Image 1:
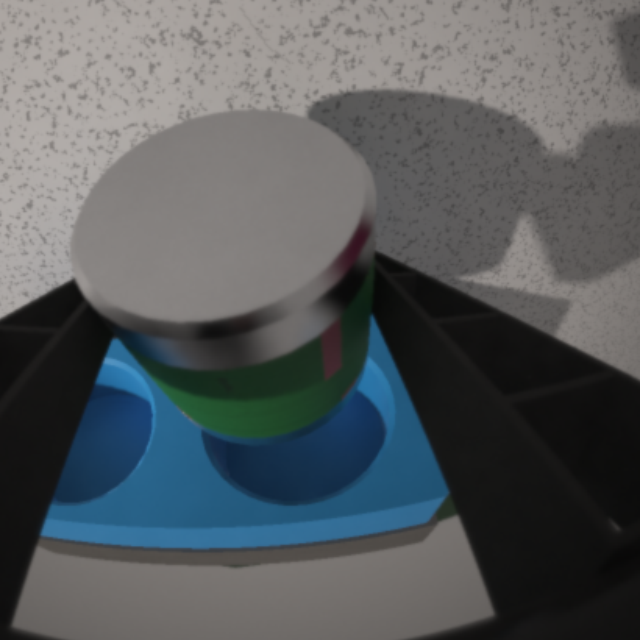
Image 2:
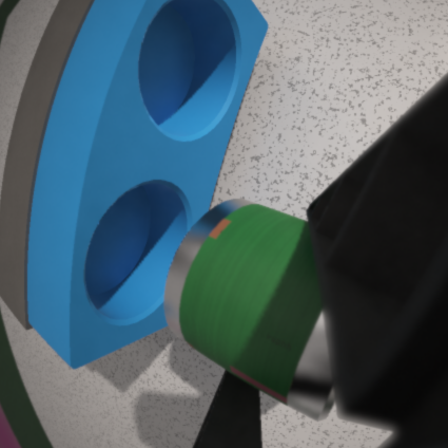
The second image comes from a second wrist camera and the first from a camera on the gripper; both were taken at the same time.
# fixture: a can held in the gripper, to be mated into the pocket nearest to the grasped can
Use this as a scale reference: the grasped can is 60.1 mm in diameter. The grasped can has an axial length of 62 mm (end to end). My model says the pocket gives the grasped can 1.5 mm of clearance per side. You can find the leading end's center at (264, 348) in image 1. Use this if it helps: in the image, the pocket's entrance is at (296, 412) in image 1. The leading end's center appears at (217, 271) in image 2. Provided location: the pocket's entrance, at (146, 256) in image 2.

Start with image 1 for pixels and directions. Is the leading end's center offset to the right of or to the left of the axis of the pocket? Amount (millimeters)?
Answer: Left, 4.5 mm
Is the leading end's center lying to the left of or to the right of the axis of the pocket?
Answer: Left
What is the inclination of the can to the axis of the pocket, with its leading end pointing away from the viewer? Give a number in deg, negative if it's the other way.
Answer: 7
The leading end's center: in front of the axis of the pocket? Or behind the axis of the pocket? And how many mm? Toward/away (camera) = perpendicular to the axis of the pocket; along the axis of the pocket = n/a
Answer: Behind, 6.1 mm
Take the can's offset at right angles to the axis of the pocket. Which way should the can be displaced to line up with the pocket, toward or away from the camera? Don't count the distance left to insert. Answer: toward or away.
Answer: toward
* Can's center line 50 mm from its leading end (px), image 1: (225, 233)
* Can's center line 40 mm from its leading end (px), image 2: (308, 315)
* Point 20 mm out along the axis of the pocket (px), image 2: (180, 273)
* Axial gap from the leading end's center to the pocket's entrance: 33.4 mm
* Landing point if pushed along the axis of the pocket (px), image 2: (156, 243)
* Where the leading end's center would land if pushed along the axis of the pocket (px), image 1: (279, 401)
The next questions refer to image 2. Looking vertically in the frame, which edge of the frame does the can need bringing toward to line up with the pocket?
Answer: The bottom edge
